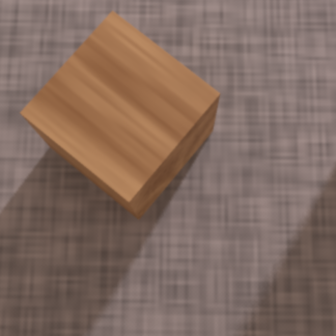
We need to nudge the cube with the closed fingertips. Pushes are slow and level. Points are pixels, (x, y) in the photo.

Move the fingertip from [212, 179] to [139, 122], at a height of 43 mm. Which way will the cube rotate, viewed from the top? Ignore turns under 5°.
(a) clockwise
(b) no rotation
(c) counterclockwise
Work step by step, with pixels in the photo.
In the photo, it goes mostly left.
The center of mass is at [126, 122]. Projected to the push's height, it's at [123, 111].
The push's line passes through the center of mass.
Pushing left, through the center of mass, slides it with almost no turn.
Answer: b
